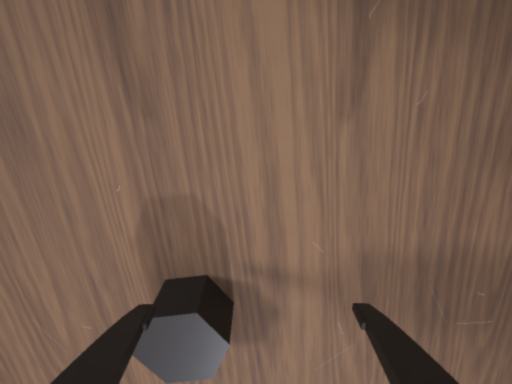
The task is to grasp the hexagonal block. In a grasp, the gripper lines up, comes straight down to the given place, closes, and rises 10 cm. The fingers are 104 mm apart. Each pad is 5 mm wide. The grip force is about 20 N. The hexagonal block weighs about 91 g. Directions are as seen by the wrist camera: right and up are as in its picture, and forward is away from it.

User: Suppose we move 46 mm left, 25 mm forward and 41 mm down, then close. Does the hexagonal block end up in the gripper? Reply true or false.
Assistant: false
